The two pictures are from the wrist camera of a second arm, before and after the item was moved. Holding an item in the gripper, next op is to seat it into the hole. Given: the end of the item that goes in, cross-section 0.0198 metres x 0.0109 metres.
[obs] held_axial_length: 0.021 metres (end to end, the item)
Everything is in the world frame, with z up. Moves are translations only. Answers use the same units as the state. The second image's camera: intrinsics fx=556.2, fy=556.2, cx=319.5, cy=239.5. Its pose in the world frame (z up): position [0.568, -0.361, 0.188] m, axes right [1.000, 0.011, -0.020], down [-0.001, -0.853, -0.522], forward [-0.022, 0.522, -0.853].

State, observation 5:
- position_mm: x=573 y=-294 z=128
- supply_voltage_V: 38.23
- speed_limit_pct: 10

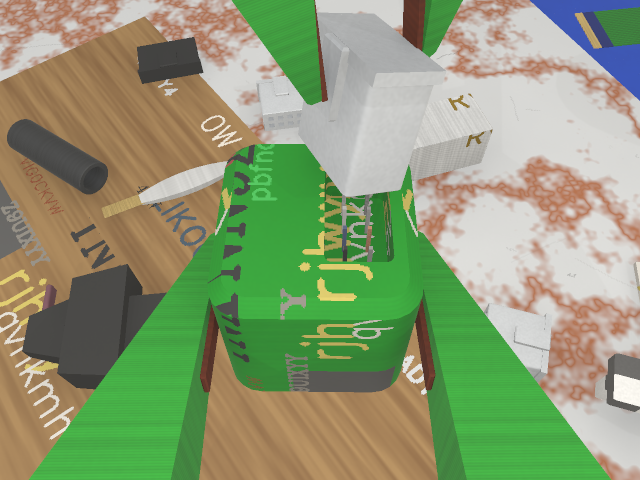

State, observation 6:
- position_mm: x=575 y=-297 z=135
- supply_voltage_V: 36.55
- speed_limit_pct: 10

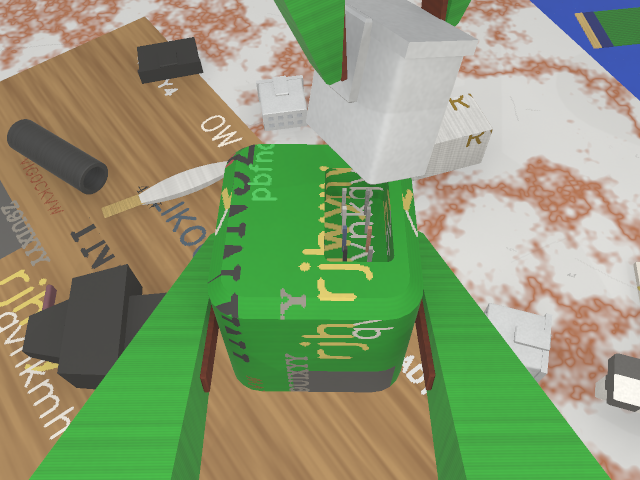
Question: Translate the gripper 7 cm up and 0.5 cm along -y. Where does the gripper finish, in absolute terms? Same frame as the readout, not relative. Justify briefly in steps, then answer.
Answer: Now at x=575 y=-297 z=135
Move by x=0 y=-5 z=70
x: 575 + 0 = 575
y: -297 - 5 = -302
z: 135 + 70 = 205
=> x=575 y=-302 z=205

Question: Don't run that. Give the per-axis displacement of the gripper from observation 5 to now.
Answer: x=2 y=-3 z=7

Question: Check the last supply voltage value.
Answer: 36.55 V
